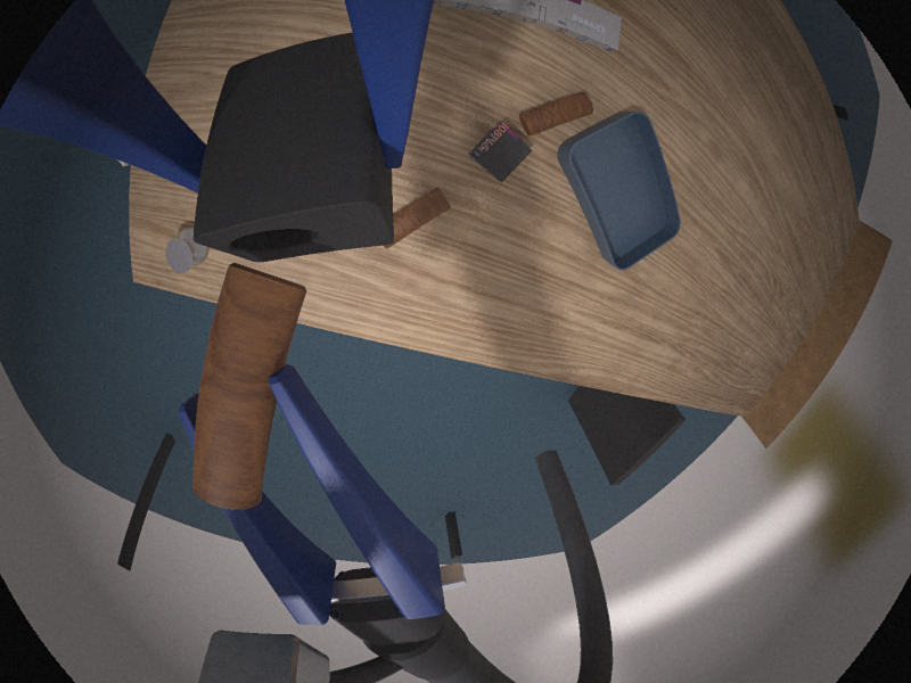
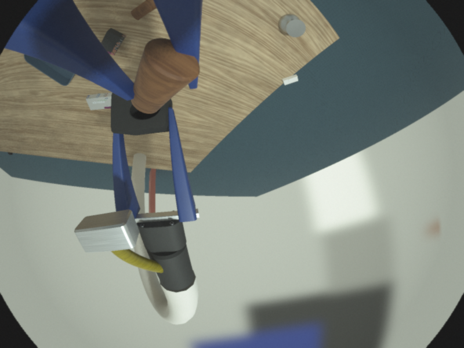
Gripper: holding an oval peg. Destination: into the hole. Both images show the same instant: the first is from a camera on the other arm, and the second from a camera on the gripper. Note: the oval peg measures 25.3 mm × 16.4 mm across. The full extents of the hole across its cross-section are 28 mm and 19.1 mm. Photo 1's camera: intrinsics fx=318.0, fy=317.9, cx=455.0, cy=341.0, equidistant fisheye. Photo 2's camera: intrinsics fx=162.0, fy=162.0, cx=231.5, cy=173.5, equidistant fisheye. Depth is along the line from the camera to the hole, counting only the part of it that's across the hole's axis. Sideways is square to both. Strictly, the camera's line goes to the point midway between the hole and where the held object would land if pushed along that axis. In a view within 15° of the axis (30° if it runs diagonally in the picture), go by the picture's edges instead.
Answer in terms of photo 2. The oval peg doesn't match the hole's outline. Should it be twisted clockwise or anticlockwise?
anticlockwise
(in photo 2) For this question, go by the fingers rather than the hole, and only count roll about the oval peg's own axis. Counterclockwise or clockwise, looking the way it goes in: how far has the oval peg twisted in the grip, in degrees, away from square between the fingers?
clockwise, 31 degrees
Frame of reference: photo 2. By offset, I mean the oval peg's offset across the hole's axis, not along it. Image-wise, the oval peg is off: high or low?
High
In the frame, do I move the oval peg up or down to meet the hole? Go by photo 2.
down
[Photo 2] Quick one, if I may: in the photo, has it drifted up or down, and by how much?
Up, 3 mm
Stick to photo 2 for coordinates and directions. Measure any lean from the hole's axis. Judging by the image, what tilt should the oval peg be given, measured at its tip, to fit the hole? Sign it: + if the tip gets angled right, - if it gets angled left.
23°
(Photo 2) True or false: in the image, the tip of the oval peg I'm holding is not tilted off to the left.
False
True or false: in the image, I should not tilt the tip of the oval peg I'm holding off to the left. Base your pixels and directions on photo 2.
True
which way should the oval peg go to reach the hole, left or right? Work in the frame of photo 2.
left
